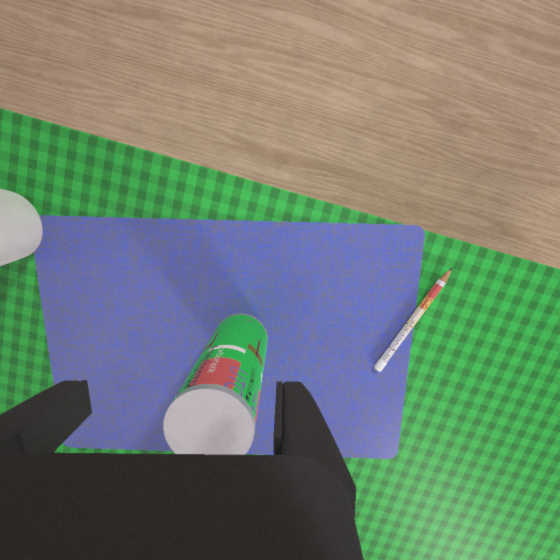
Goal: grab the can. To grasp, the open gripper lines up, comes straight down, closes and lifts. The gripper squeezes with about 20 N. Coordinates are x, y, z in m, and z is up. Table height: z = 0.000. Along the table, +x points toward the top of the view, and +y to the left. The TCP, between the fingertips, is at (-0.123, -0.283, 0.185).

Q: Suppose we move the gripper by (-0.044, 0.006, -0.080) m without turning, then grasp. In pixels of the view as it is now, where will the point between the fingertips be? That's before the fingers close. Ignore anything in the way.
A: (219, 385)

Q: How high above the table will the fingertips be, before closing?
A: 0.106 m

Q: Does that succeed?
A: Yes

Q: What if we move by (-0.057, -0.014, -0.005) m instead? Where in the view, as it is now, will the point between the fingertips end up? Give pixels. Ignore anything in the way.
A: (229, 508)

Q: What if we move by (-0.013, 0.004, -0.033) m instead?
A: (199, 381)
